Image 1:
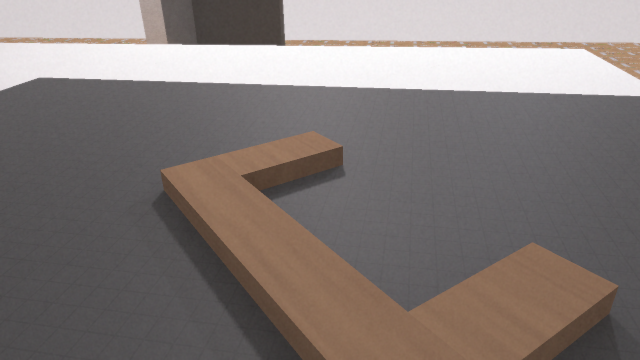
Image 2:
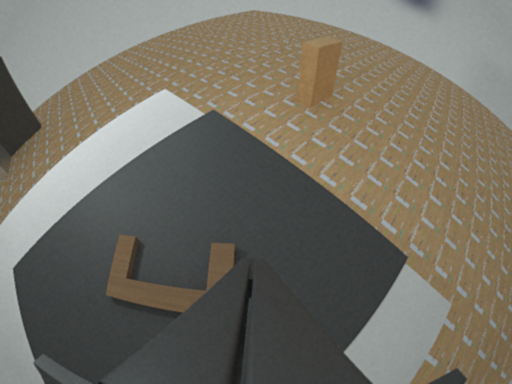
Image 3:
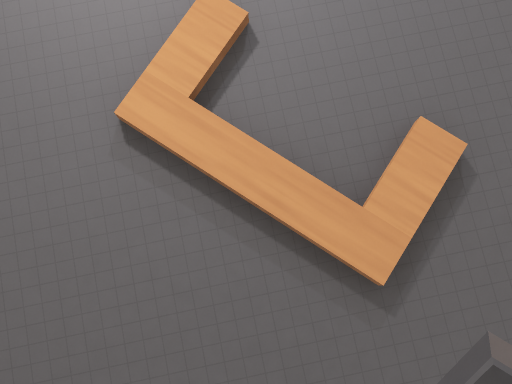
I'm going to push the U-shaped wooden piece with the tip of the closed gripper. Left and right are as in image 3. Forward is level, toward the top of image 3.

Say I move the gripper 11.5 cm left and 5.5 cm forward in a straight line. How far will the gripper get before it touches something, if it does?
All the way
